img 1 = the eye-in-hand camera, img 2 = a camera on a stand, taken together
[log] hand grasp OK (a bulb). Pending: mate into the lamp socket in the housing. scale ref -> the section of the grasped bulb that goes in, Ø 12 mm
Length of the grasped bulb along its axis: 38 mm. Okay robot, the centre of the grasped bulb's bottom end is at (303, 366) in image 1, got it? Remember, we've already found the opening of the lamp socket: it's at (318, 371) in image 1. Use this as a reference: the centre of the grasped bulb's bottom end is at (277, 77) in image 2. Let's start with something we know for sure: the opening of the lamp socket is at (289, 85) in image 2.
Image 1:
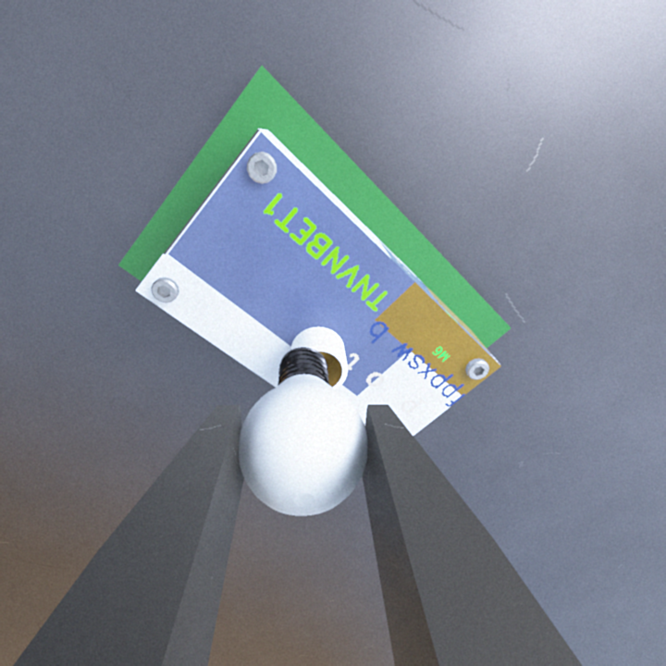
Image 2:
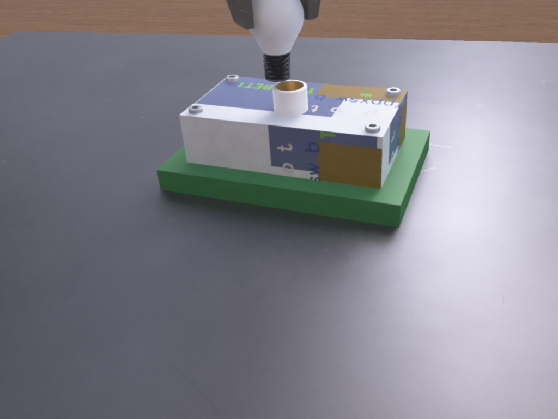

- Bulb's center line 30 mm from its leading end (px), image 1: (304, 460)
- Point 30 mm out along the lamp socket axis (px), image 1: (323, 458)
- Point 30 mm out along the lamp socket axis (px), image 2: (285, 15)
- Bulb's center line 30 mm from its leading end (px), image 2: (274, 7)
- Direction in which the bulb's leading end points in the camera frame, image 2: [0.04, 0.83, 0.56]
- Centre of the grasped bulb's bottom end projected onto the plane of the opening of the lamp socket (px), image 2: (278, 84)
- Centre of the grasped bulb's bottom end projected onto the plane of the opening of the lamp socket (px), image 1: (303, 359)

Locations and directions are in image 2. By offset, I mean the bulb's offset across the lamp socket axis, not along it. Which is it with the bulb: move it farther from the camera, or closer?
Move it closer to the camera, 2.3 mm.

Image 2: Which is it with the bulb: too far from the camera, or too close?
Too far from the camera, 2.3 mm.

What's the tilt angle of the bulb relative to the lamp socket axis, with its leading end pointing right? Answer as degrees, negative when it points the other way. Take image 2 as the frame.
-1

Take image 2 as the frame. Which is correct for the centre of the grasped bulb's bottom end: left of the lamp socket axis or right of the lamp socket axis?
Left

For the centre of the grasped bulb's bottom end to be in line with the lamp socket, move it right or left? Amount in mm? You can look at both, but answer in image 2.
Right, 5.0 mm
